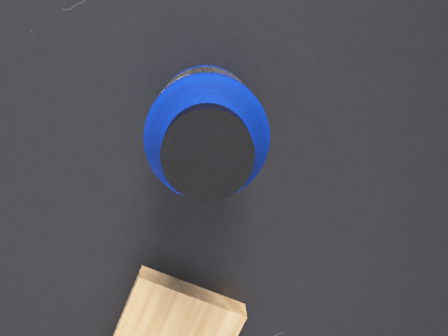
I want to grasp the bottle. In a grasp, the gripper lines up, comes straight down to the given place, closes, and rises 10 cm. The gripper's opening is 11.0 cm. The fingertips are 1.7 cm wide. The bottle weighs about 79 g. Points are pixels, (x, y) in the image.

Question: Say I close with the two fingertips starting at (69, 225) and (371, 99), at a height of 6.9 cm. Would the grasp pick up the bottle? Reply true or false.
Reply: true
